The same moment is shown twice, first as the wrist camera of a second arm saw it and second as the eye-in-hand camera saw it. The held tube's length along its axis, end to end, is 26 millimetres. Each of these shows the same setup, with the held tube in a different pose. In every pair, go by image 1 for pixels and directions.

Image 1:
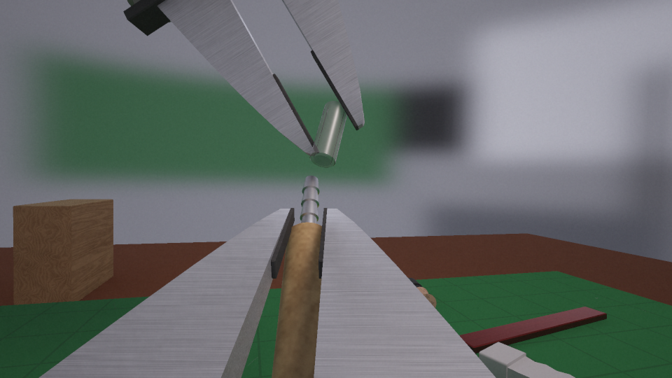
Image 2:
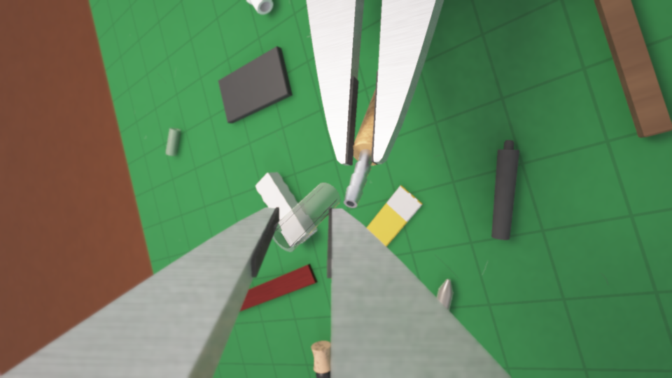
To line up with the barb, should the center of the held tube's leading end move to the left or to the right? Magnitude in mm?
Left, 4 mm

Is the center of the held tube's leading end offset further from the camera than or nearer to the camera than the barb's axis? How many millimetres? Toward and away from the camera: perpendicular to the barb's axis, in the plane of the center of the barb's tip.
Nearer, 9 mm

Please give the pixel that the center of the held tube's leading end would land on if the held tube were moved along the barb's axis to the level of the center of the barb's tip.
[322, 164]

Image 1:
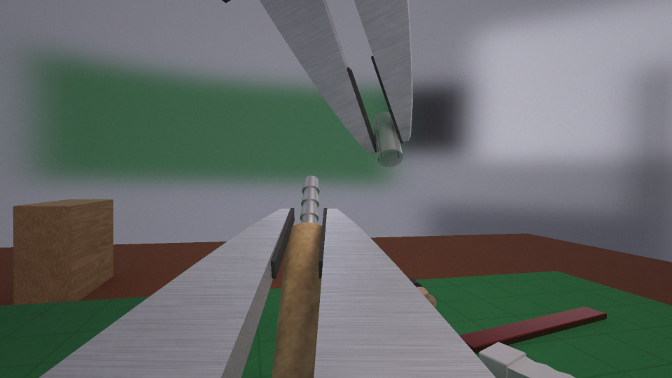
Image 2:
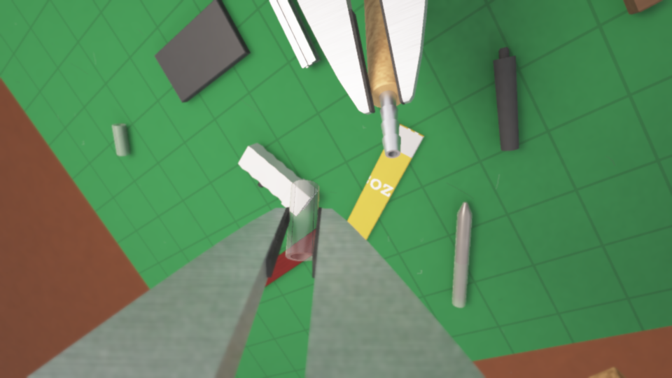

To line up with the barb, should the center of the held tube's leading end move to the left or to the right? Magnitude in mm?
Left, 32 mm

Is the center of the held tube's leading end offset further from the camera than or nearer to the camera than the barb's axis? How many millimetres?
Nearer, 2 mm

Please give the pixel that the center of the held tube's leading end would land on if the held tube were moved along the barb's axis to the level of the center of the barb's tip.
[392, 171]

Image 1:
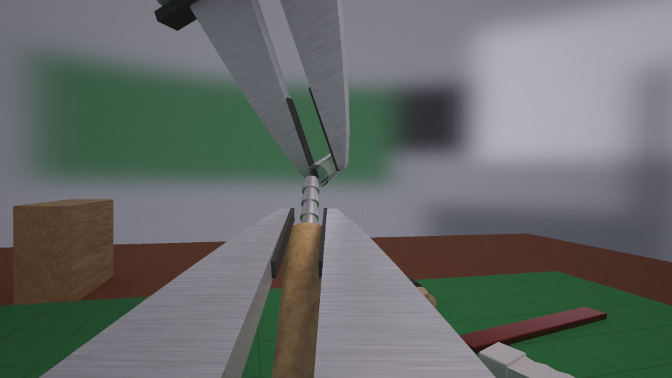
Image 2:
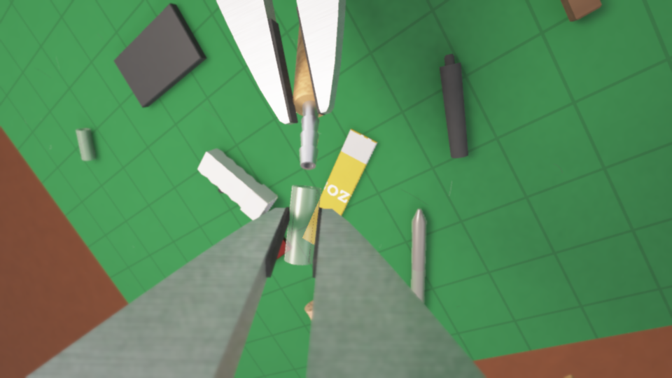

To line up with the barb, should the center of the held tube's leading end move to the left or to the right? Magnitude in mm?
Left, 2 mm

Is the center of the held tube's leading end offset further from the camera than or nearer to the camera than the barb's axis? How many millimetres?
Further, 3 mm

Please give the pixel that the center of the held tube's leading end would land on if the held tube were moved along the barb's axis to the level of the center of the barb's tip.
[317, 186]

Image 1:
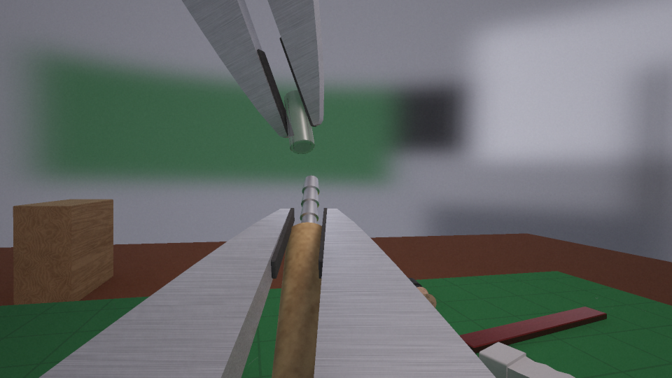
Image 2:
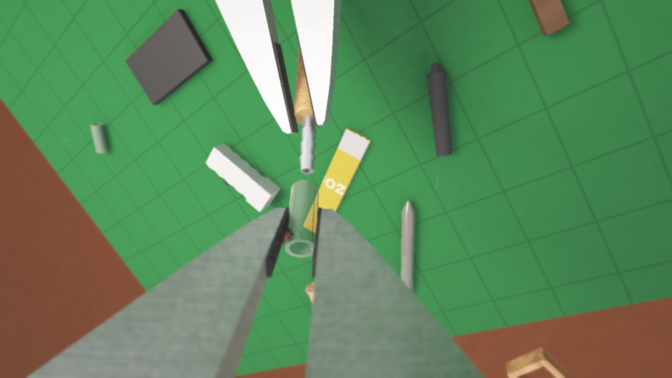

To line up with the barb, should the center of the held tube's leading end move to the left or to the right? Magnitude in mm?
Right, 5 mm

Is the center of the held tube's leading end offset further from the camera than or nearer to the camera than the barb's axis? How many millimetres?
Nearer, 7 mm

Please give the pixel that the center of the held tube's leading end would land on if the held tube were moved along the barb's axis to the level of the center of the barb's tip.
[300, 167]

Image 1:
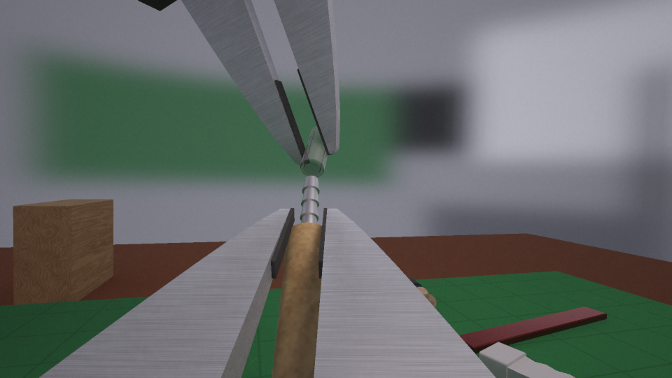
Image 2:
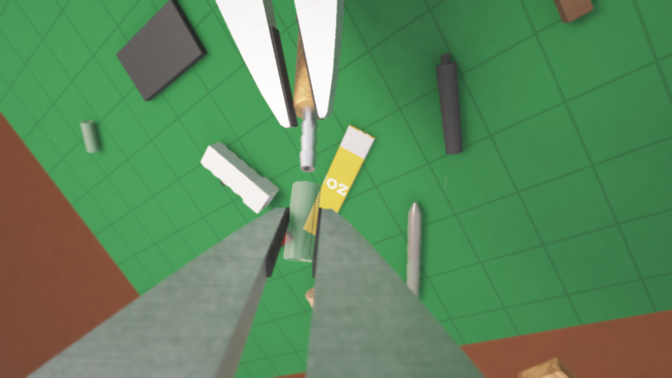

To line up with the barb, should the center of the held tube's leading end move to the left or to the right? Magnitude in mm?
0 mm

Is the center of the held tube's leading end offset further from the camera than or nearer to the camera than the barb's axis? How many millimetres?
0 mm

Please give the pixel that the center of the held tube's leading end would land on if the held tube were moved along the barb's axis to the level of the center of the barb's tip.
[311, 180]

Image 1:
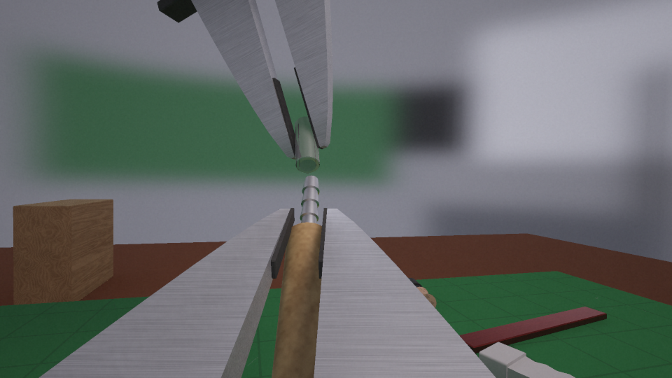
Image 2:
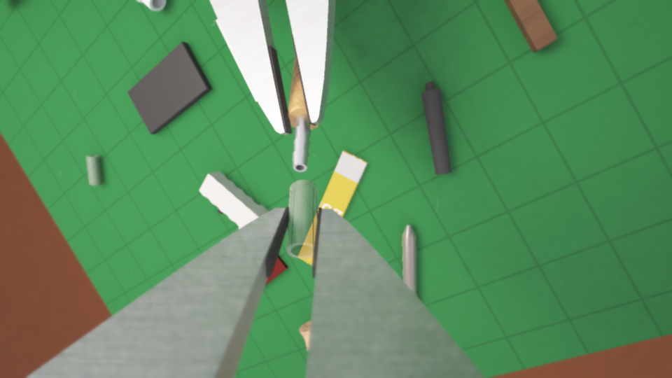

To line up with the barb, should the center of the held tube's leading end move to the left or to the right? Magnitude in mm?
Right, 2 mm

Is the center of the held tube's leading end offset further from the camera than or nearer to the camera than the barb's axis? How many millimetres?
Further, 1 mm

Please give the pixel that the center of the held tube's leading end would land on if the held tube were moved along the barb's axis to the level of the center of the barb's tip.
[306, 181]
